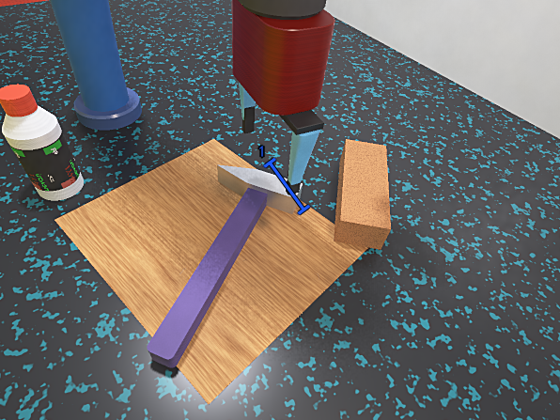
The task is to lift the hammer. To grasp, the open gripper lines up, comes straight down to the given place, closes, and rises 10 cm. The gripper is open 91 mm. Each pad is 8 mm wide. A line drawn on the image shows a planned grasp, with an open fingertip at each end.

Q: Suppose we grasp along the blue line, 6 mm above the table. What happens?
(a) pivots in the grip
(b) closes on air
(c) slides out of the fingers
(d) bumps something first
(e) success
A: c
